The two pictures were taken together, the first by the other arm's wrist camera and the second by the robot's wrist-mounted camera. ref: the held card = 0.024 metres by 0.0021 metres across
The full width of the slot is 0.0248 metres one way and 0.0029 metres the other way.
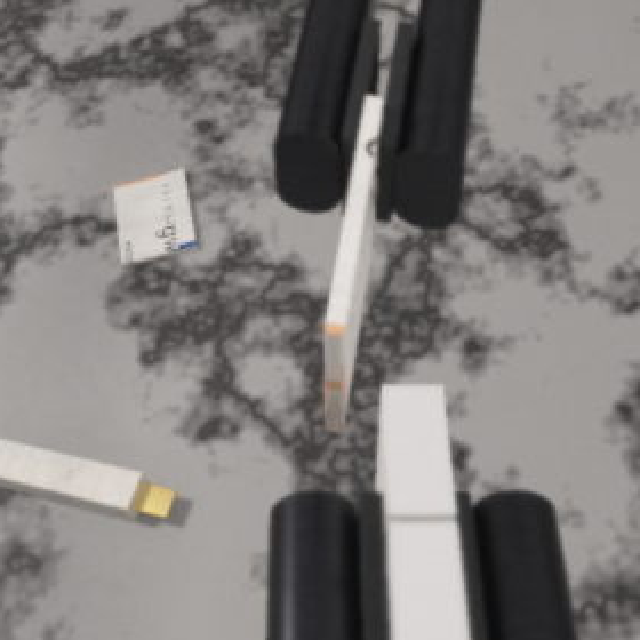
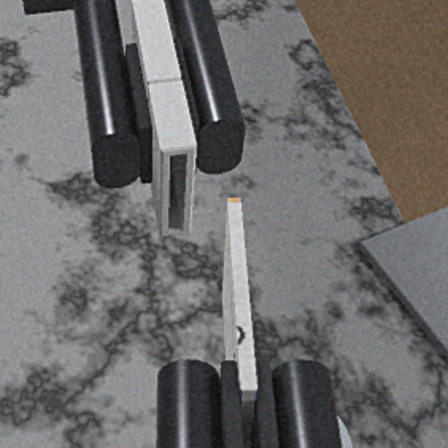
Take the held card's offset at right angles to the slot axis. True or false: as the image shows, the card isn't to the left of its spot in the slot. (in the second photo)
True
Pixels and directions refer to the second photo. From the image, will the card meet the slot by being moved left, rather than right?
Yes
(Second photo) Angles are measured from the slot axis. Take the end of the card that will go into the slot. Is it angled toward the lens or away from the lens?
Away from the lens
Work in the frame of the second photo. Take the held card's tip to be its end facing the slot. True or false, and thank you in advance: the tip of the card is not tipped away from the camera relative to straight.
False
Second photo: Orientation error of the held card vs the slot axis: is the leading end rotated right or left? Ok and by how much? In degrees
8° right
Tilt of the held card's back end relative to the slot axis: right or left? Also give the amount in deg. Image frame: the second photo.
8° left
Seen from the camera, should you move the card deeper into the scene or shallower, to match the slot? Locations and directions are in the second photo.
Shallower
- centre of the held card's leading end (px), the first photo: [333, 386]
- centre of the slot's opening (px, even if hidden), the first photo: [405, 466]
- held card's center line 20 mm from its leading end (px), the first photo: [359, 233]
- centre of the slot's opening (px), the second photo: [177, 195]
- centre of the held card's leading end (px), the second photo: [230, 246]
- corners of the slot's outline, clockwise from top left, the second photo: [170, 155], [187, 153], [183, 230], [168, 232]
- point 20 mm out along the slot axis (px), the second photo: [199, 306]
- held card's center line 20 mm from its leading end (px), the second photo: [238, 357]
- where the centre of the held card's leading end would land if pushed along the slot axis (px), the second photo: [217, 192]
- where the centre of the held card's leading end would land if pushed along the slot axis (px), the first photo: [335, 471]
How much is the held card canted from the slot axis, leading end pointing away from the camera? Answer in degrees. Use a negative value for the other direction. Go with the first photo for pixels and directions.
10
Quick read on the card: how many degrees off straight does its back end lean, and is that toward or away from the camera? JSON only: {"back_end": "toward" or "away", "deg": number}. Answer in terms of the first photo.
{"back_end": "toward", "deg": 10}
